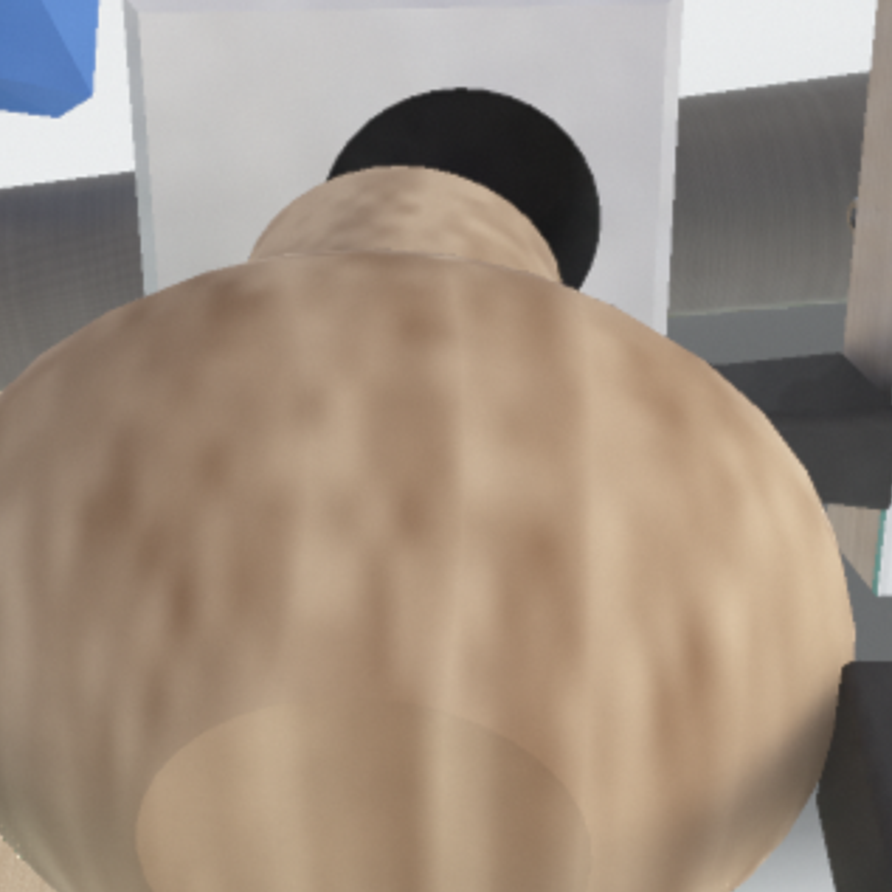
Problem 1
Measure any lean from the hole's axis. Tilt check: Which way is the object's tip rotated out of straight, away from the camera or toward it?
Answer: The tip is rotated 11.3° toward the camera.

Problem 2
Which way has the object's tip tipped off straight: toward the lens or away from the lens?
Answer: Toward the lens, by 11.3°.

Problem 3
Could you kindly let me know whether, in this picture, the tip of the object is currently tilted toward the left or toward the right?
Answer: The tip is tilted toward the right.

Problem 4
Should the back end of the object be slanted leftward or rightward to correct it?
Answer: It should be slanted rightward.

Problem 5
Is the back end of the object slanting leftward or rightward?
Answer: It slants leftward.

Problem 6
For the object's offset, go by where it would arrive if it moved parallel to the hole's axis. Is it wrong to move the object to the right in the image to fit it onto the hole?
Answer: No

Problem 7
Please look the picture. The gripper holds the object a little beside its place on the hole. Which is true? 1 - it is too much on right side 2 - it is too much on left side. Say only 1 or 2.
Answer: 2

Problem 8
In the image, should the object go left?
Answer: No

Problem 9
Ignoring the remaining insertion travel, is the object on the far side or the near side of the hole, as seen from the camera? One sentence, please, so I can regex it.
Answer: It is on the near side.

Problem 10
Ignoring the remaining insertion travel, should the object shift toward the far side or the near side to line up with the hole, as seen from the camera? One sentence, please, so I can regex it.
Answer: It should shift toward the far side.

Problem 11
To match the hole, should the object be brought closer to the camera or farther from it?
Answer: Farther
